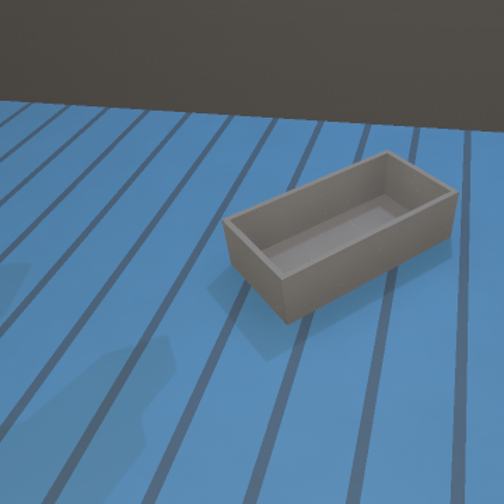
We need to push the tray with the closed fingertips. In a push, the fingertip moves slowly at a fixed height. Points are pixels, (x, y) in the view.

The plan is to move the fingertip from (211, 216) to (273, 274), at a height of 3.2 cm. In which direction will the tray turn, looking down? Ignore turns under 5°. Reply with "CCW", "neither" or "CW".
CCW
